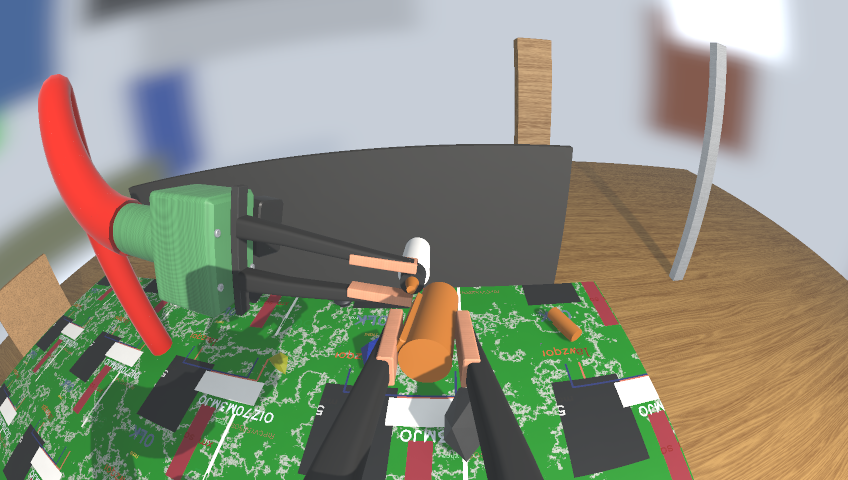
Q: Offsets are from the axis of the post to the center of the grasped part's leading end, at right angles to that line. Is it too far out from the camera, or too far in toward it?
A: Too far out from the camera, 2.3 mm.
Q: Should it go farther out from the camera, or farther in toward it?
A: Farther in toward the camera, 2.3 mm.
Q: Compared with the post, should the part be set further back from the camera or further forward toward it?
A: Further forward
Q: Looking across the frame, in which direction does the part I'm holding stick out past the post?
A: To the right.
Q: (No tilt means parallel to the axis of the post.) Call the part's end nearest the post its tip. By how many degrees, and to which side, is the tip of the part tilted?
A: 6.6° to the right
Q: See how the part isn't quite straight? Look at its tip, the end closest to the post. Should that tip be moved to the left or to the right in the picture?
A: Left
